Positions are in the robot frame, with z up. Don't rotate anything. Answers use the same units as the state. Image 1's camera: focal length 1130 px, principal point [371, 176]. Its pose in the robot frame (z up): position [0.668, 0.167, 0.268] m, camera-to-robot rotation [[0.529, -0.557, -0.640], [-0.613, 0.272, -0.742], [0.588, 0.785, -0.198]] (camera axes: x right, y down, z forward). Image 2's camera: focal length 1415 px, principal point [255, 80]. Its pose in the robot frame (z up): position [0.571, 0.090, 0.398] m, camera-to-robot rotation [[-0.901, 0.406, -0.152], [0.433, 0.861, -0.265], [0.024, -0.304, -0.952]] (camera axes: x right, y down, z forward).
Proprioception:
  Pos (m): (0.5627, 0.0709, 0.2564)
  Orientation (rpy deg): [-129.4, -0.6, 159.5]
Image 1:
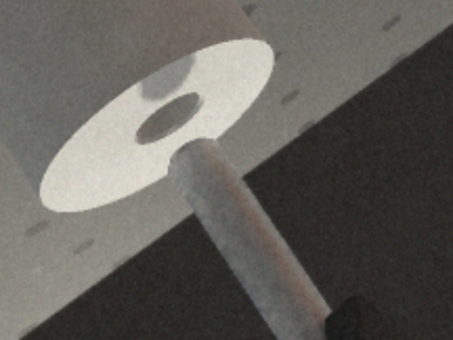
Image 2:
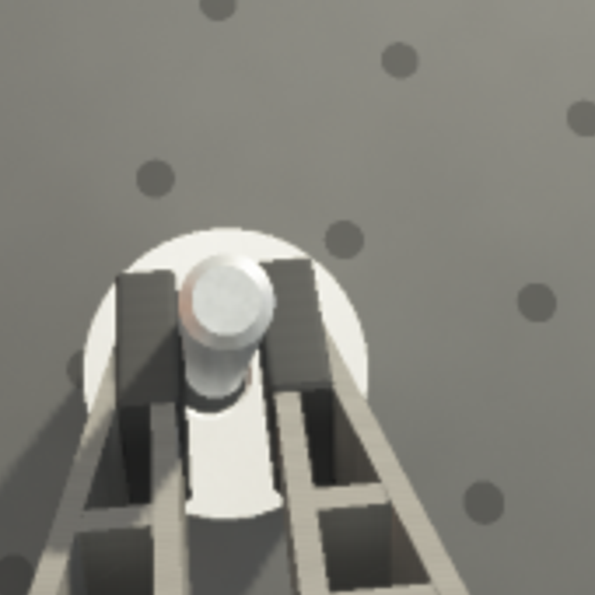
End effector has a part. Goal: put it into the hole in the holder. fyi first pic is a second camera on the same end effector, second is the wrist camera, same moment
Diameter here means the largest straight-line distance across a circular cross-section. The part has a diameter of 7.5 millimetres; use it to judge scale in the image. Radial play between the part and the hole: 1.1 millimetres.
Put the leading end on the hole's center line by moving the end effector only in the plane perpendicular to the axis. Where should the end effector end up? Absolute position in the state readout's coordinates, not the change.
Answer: (0.5635, 0.0710, 0.2564)
